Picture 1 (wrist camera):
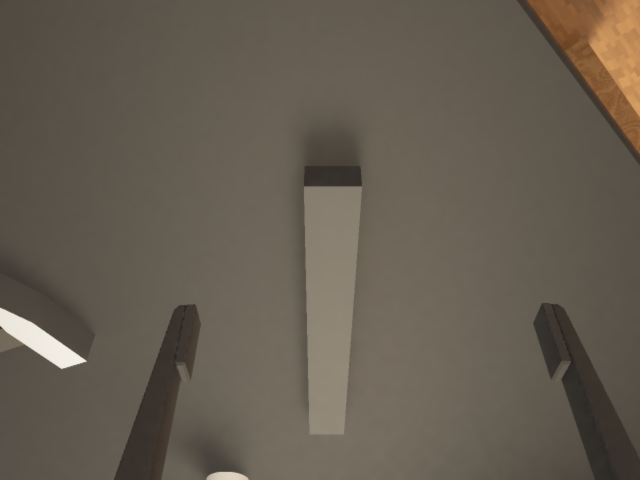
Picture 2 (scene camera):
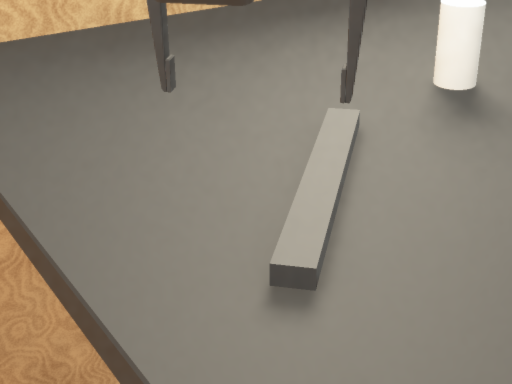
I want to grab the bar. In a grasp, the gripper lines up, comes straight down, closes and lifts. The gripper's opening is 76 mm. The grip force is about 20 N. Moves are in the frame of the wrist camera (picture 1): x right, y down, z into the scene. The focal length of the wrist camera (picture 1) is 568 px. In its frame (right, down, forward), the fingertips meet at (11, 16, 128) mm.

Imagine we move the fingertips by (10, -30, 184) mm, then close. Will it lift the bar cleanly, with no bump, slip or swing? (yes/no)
yes
